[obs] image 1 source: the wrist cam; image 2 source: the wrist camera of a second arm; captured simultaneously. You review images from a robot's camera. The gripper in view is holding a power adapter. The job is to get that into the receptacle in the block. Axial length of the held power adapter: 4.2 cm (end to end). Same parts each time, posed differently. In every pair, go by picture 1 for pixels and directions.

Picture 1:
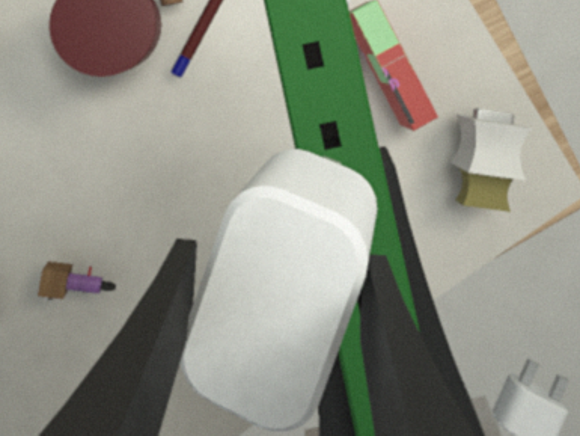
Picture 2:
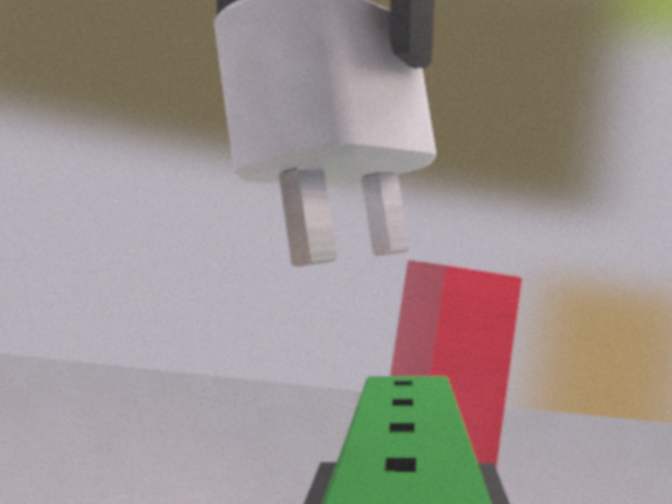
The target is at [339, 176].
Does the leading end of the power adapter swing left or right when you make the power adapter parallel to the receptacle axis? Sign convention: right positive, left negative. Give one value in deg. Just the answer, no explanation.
-9
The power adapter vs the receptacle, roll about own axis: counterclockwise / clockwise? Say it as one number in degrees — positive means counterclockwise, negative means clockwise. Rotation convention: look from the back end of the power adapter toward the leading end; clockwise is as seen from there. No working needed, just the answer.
-32
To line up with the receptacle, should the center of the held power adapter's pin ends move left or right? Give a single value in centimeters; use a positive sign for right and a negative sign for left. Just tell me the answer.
0.7
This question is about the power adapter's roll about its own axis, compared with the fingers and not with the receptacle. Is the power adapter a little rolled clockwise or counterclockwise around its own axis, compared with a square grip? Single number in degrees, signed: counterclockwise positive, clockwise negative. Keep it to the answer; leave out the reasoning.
-16
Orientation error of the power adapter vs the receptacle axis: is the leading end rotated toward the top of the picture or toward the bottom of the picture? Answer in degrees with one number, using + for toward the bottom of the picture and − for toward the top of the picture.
-2

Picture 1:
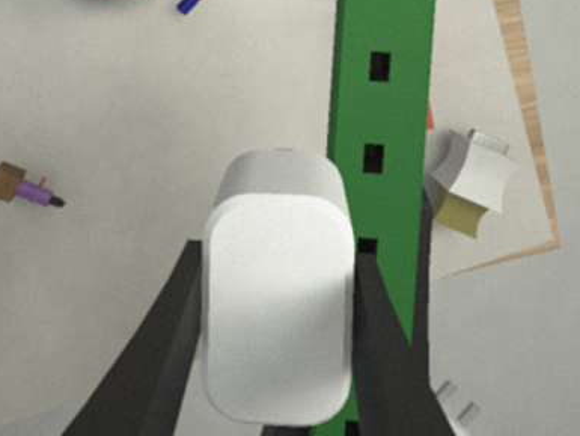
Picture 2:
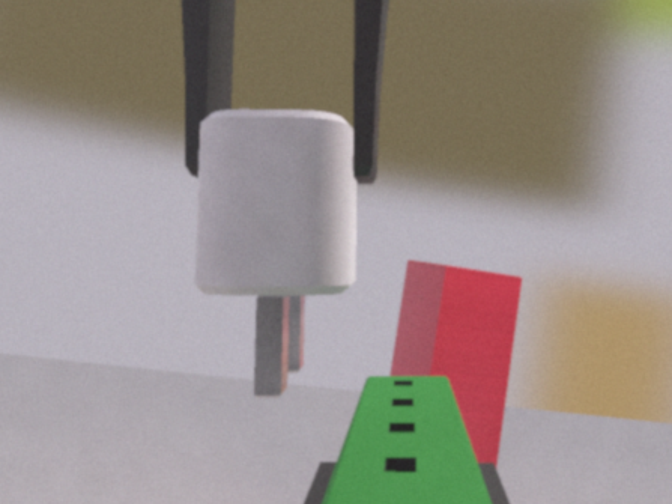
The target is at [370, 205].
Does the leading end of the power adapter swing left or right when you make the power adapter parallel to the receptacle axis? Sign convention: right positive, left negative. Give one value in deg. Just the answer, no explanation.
0
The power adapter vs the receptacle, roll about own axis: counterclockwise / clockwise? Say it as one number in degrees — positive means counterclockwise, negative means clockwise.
2
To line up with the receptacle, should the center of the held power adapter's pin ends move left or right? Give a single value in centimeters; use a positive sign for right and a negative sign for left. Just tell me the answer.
2.0
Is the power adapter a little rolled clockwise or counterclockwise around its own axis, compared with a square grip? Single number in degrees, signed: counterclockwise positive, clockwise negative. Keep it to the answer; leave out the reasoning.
2
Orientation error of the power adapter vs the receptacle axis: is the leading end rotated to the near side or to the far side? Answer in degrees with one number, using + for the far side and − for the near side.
0

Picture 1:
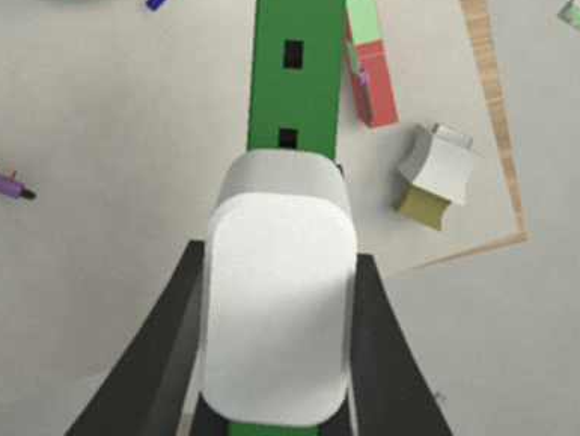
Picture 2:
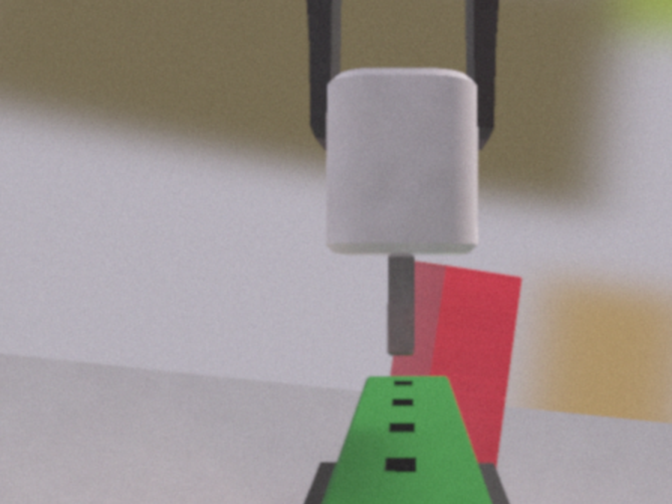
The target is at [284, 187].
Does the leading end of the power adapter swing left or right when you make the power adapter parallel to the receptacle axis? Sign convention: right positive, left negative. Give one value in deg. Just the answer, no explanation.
0
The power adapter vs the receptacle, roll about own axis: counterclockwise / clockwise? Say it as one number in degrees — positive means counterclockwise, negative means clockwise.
0
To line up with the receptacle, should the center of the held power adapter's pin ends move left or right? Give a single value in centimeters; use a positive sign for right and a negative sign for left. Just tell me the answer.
0.0
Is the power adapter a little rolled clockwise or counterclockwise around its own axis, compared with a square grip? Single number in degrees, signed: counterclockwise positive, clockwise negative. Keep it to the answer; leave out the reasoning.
0
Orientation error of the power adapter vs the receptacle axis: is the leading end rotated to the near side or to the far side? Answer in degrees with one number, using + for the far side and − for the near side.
0

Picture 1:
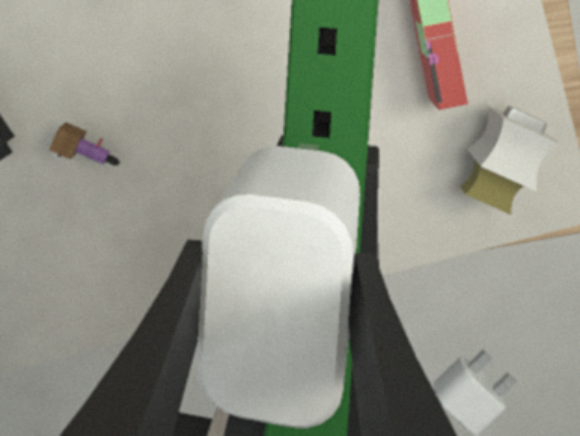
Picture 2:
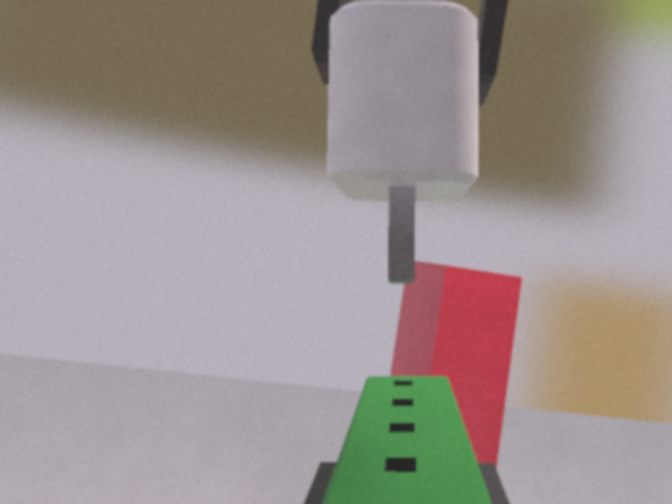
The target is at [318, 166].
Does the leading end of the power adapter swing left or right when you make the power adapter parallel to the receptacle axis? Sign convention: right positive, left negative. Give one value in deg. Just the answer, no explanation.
0
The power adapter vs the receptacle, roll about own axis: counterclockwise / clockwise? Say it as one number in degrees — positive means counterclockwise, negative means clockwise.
0
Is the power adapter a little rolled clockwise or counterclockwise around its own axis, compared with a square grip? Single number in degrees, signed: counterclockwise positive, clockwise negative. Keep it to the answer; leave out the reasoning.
0

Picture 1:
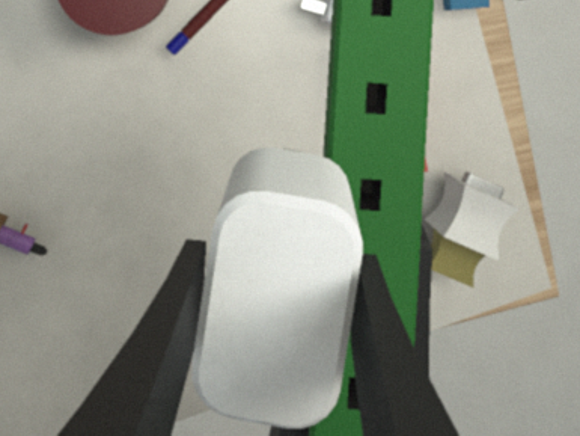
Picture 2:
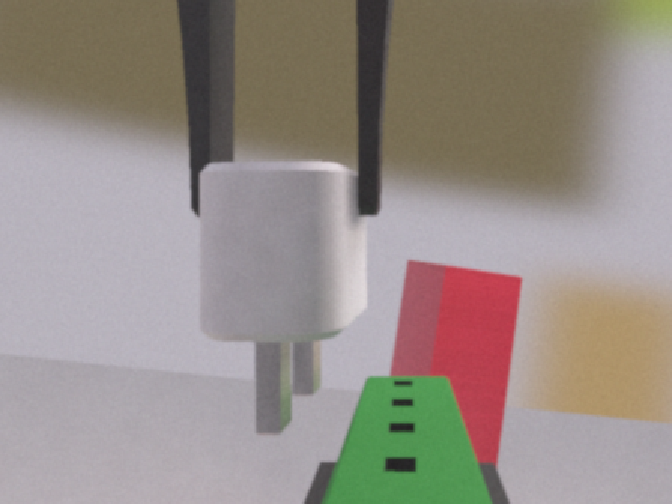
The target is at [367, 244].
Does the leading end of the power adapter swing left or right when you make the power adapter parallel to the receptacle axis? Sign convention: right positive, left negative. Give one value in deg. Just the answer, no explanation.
-2
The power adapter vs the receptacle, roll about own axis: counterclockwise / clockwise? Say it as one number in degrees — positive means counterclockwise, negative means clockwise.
-5
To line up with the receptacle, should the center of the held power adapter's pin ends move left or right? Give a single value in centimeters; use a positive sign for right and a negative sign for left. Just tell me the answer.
1.7
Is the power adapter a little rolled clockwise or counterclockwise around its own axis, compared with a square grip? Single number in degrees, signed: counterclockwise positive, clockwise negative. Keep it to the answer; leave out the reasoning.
-5
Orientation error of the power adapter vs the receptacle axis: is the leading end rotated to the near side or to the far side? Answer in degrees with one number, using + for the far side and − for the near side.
-4
